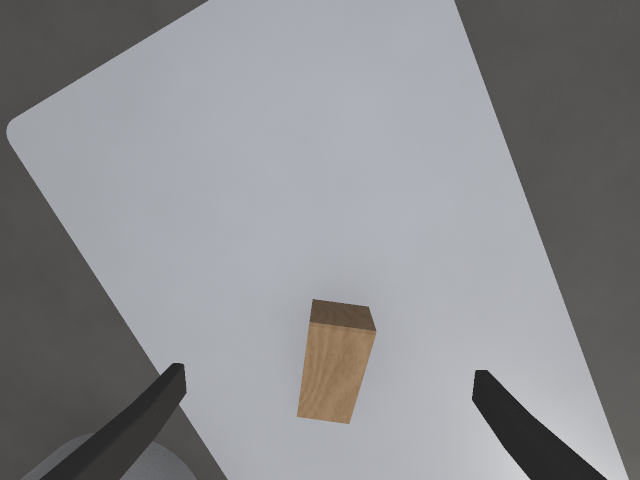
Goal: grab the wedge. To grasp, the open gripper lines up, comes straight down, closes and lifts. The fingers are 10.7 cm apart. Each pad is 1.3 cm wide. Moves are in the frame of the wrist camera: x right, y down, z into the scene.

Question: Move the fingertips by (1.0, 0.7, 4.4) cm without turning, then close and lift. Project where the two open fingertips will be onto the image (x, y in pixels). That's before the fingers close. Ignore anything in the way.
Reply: (243, 352) and (448, 357)

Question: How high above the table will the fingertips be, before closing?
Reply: 0.3 cm

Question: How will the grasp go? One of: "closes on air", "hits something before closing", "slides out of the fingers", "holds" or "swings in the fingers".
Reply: holds

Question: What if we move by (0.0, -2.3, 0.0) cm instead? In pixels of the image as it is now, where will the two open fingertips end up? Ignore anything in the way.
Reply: (185, 316) and (473, 321)

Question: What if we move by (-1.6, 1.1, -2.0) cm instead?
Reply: (105, 445) and (456, 455)

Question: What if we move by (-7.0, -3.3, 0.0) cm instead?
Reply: (1, 291) and (283, 295)

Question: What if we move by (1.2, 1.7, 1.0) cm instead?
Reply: (226, 409) and (491, 416)

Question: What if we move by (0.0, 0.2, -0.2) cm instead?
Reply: (184, 387) and (476, 394)
